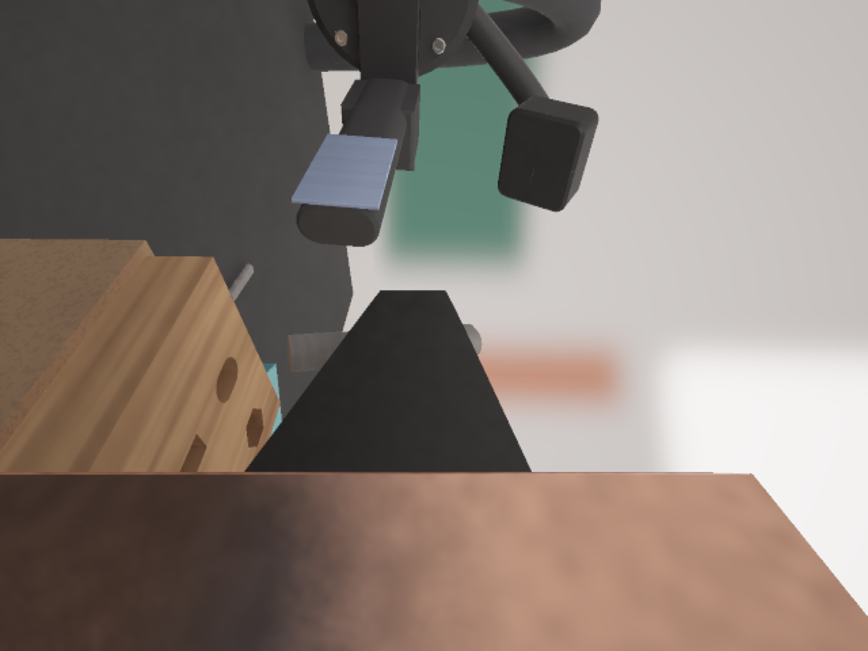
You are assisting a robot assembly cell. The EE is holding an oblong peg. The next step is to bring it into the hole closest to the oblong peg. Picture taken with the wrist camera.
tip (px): [289, 353]
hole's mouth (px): [227, 379]
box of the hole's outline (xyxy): [216, 357, 237, 403]
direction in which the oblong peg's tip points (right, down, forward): [-0.93, 0.05, -0.37]
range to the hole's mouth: 10.7 cm
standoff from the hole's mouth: 14 mm
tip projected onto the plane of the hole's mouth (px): [223, 352]

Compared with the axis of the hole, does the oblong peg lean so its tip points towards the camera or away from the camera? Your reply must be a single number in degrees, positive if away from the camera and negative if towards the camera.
-23

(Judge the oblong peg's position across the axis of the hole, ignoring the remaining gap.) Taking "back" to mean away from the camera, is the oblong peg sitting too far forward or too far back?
too far forward

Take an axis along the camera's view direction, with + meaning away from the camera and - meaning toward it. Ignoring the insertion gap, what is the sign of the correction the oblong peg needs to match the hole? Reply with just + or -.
+

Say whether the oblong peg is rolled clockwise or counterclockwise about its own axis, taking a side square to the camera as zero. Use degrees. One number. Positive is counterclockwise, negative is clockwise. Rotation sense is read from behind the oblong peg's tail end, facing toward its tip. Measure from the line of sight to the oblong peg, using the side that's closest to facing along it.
33

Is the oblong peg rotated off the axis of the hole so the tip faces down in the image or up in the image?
down

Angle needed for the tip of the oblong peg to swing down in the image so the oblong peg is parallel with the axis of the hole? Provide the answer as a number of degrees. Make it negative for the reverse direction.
-6

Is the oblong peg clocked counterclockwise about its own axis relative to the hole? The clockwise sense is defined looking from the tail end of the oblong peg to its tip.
no
